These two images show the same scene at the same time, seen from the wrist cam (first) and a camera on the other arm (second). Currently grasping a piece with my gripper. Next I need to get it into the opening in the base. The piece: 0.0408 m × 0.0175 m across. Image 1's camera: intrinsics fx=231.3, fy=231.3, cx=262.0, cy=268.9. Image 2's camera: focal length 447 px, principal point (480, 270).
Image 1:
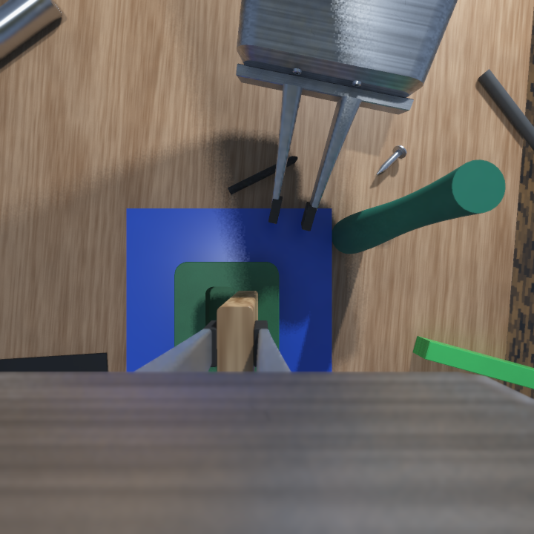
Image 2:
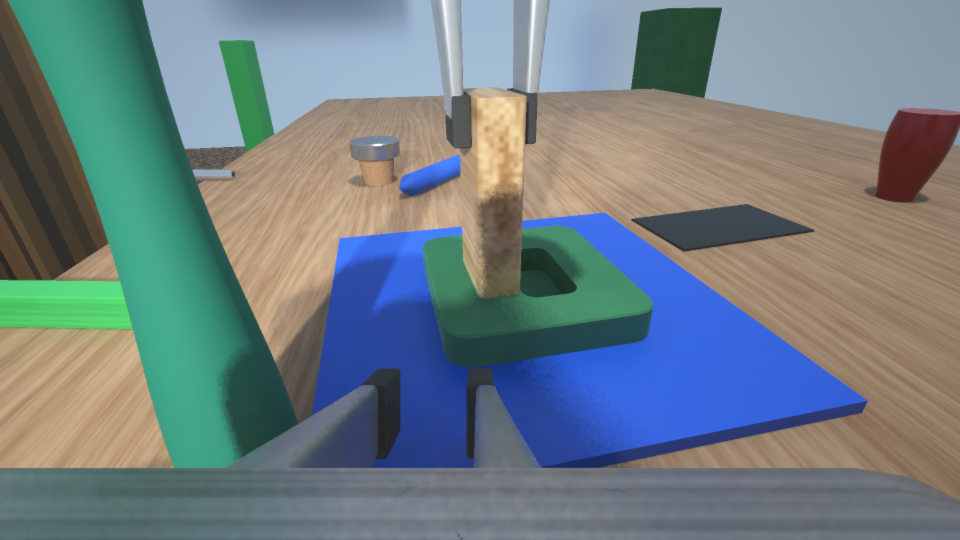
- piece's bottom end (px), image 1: (247, 315)
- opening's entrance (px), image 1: (220, 316)
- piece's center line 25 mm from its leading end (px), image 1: (244, 323)
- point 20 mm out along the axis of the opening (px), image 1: (215, 321)
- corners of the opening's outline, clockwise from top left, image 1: (205, 286), (235, 286), (235, 345), (205, 345)
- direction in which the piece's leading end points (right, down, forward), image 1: [0.01, -0.01, 1.00]
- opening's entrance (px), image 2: (535, 269)
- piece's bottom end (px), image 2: (489, 275)
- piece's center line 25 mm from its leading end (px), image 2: (489, 222)
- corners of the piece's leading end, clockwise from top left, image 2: (461, 258), (497, 254), (521, 294), (480, 299)
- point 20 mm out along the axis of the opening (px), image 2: (537, 229)
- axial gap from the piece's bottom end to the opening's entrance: 0.4 mm
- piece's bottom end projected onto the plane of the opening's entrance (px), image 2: (489, 275)
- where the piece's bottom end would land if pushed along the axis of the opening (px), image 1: (247, 315)
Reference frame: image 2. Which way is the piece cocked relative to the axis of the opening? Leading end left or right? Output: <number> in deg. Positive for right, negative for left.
0
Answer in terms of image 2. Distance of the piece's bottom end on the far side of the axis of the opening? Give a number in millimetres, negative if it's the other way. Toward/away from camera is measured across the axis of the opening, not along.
-6.6
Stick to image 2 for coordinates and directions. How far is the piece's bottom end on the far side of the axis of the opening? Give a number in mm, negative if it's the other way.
-6.6
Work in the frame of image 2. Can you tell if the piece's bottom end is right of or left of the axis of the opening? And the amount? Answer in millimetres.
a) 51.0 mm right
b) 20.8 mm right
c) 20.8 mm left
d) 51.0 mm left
c
